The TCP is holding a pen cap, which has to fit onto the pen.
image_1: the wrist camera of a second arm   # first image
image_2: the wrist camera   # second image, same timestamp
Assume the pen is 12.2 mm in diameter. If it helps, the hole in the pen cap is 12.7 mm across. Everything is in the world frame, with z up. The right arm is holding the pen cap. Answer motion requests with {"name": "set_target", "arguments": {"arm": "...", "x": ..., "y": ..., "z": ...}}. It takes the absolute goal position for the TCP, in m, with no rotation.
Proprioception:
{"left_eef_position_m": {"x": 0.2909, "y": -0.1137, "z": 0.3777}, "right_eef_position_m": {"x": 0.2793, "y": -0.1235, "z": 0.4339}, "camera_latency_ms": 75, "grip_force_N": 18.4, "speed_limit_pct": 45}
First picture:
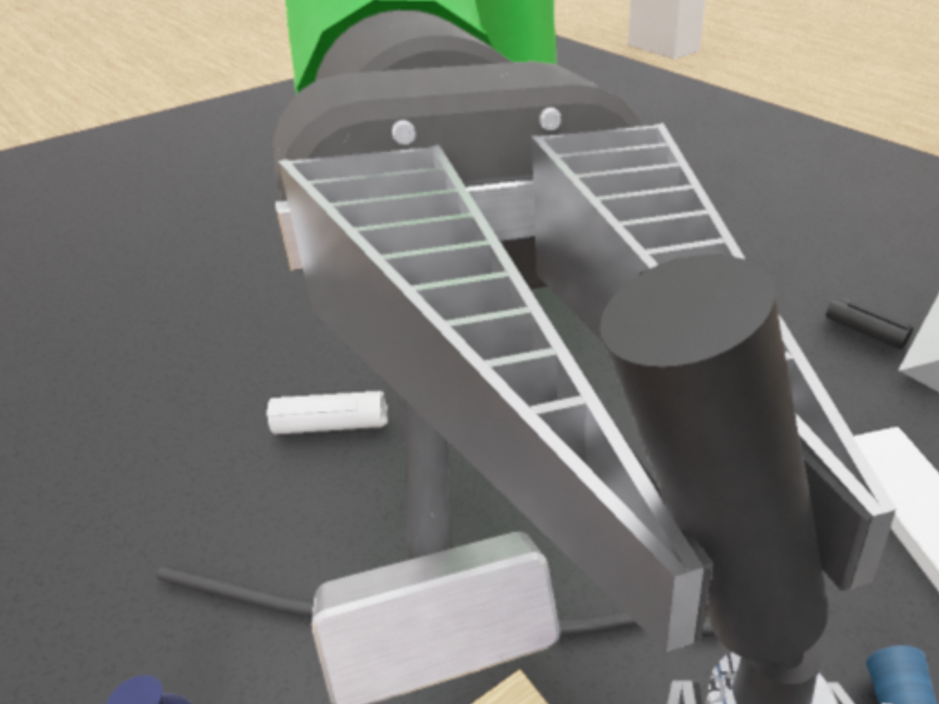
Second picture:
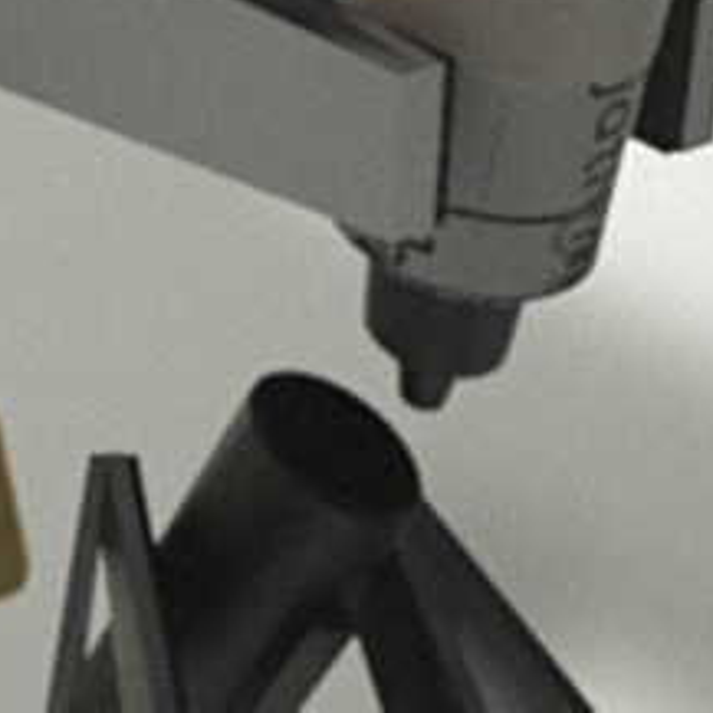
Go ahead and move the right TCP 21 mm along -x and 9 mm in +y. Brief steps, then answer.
Now at {"x": 0.2793, "y": -0.1235, "z": 0.4339}
Move by {"x": -0.0210, "y": 0.0090, "z": 0.0000}
x: 0.2793 - 0.0210 = 0.2583
y: -0.1235 + 0.0090 = -0.1145
z: 0.4339 + 0.0000 = 0.4339
So: {"name": "set_target", "arguments": {"arm": "right", "x": 0.2583, "y": -0.1145, "z": 0.4339}}
